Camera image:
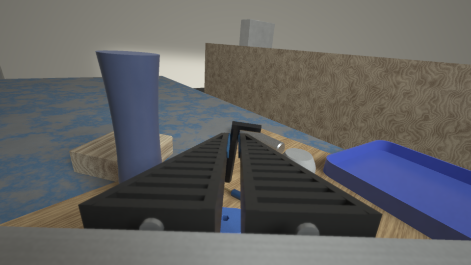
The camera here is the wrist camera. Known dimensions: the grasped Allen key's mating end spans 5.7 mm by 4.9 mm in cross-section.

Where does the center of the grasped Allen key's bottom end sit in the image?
(227, 180)

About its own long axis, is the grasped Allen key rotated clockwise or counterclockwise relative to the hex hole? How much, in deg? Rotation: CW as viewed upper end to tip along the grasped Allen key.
Can't tell exactly from this view: probably between 14.0° clockwise and 27.0° counterclockwise. A closer look or another angle would help.

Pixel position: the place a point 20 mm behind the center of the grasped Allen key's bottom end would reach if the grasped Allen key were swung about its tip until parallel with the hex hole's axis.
(229, 156)

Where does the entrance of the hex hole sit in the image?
(225, 217)

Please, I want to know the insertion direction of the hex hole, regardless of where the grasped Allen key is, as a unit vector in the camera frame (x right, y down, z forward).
[-0.08, 0.92, 0.38]

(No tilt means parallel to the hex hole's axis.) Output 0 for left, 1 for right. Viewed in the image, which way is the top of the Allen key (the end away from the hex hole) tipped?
1

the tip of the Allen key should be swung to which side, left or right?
right

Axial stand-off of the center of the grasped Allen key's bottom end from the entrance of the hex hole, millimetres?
29 mm

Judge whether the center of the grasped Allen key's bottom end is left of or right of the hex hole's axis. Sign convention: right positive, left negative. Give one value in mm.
0

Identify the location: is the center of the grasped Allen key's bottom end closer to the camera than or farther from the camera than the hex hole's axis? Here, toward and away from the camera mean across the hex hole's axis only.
Farther

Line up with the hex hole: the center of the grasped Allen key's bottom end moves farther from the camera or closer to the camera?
Closer

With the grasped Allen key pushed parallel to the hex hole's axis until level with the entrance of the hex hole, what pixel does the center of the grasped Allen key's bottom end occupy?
(225, 212)

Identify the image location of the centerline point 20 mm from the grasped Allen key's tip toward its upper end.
(231, 157)

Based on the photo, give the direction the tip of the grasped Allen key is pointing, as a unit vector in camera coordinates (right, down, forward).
[-0.14, 0.88, 0.44]

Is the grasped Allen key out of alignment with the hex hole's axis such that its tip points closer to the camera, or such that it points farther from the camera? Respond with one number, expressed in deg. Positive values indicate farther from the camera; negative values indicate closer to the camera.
4.5

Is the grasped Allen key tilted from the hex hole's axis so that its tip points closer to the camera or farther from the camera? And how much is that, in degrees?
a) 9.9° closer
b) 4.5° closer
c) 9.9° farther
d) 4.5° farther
d

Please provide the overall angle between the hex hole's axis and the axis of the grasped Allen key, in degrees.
5.9
